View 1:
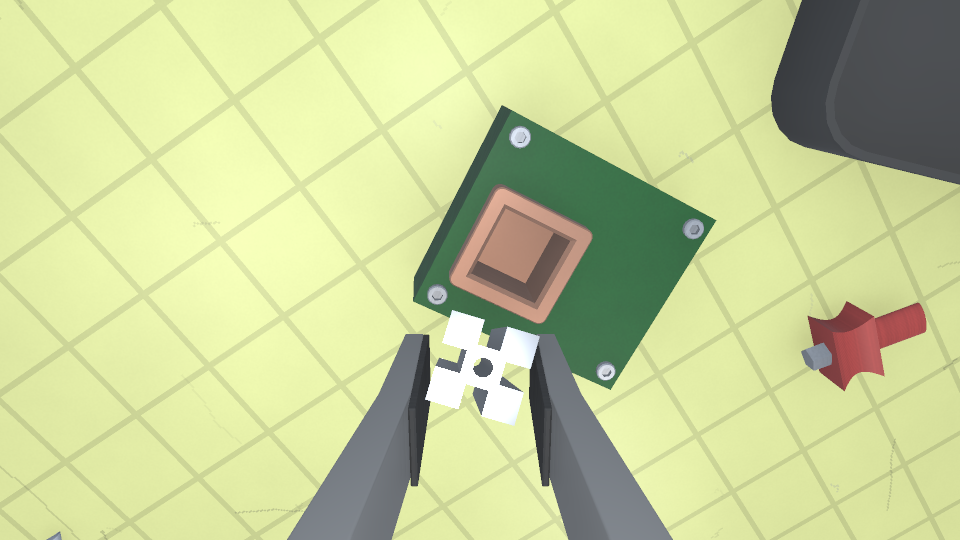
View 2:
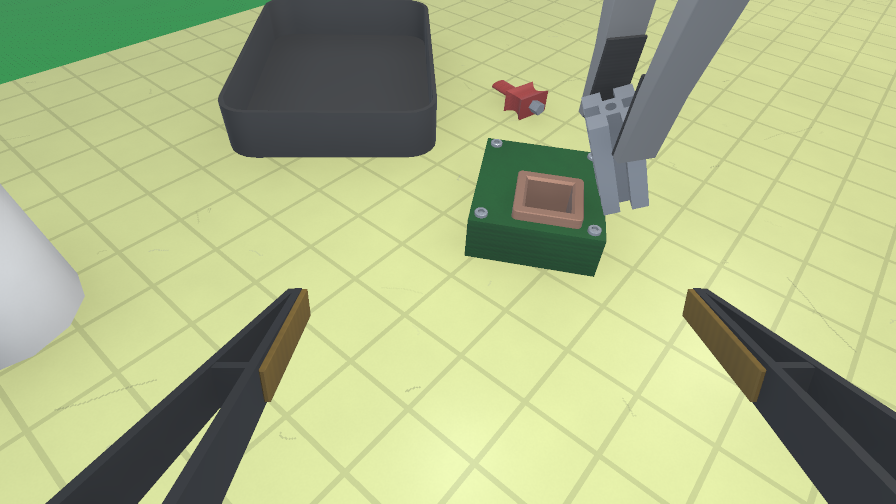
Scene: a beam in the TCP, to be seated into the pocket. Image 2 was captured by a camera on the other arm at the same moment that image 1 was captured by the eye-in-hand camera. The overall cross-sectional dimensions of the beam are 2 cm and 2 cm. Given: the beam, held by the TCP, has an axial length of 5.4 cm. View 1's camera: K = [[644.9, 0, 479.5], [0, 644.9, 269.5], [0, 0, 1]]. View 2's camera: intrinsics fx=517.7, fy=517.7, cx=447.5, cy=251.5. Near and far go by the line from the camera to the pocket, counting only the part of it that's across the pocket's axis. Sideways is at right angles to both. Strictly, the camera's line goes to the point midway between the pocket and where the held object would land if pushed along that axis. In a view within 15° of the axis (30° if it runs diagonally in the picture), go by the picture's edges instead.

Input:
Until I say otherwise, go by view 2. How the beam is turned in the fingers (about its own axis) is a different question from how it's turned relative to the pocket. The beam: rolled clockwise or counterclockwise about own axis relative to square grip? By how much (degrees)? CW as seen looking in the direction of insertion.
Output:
Clockwise, 17 degrees
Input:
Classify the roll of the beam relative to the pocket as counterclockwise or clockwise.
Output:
Counterclockwise
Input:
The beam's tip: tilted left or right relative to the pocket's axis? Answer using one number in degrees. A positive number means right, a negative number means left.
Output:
17
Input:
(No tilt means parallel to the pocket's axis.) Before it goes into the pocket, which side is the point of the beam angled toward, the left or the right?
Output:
It's angled toward the right.
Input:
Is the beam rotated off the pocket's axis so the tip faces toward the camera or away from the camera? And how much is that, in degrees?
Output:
Away, 16 degrees
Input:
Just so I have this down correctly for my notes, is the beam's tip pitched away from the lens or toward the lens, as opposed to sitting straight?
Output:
Away
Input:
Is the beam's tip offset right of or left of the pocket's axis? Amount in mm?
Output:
Right, 32.2 mm
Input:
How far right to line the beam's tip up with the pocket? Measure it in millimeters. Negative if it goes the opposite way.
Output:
-32.2
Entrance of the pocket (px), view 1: (521, 258)
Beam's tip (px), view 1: (473, 358)
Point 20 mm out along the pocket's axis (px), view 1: (532, 280)
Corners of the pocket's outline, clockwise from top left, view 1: (506, 209), (571, 242), (535, 304), (471, 274)
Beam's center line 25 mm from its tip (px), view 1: (477, 362)
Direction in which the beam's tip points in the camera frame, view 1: [-0.05, 0.10, 0.99]
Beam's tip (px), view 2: (621, 194)
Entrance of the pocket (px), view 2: (549, 194)
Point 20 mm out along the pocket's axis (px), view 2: (557, 159)
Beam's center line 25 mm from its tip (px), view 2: (617, 157)
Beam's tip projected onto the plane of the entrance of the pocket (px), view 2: (618, 203)
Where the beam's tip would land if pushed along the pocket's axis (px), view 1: (472, 351)
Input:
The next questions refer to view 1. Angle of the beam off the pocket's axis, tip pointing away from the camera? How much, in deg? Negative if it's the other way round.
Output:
23
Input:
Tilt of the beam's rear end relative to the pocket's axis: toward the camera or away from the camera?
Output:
Toward
